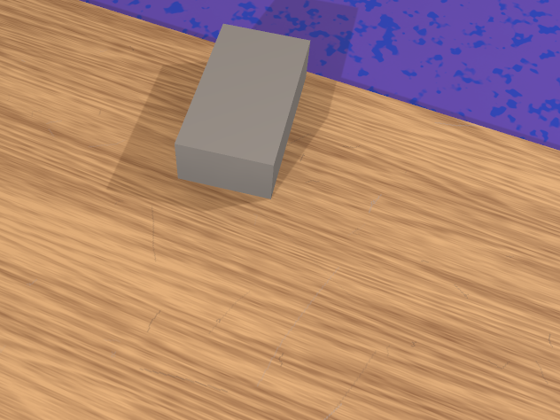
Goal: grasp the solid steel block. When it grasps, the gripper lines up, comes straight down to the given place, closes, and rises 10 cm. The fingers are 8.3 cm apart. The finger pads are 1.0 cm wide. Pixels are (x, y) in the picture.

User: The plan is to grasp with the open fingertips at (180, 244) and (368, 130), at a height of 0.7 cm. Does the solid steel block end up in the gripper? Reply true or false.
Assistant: false
